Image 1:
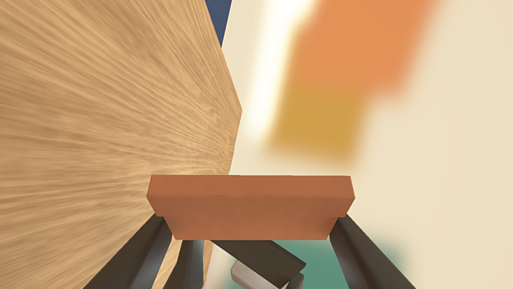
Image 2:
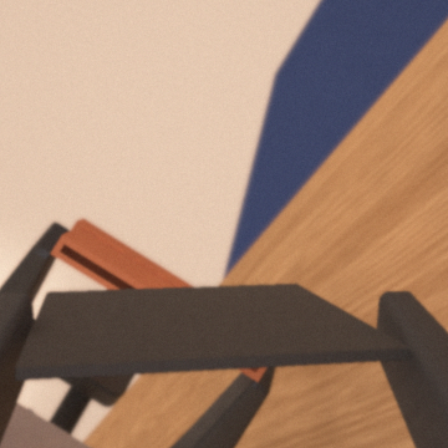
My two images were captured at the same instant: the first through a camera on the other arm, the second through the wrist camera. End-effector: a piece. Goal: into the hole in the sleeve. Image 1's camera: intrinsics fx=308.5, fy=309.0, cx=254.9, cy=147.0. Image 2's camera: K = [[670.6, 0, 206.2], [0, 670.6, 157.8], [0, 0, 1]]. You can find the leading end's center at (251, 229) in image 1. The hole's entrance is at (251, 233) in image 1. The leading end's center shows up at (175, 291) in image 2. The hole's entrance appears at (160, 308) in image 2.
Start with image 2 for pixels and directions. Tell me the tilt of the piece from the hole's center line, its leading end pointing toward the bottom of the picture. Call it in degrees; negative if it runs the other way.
0
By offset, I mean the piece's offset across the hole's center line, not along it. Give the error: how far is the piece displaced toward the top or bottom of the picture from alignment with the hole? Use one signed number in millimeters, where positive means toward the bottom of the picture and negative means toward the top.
-8.0 mm
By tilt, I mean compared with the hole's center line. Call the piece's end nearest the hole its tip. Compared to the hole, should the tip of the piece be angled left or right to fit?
Right.
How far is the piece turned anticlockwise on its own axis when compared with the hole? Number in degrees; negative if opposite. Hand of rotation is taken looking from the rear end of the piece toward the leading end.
32
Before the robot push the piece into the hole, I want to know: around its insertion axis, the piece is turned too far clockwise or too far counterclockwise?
Too far counterclockwise
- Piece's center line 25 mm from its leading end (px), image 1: (247, 242)
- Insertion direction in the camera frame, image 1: [0.01, -0.61, -0.80]
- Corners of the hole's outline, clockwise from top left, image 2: (65, 244), (259, 365), (255, 372), (60, 252)
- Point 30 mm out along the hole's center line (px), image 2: (156, 332)
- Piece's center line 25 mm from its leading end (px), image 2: (187, 310)
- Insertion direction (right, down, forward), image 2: [-0.04, 0.02, 1.00]
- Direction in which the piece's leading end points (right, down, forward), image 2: [-0.16, 0.02, 0.99]
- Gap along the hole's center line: 16.7 mm
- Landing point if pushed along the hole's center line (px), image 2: (175, 281)
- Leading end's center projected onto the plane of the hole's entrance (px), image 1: (251, 215)
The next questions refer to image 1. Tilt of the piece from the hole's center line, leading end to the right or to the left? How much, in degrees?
Right, 6°
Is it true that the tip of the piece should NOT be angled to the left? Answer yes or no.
no
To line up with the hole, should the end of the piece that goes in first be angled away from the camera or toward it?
away
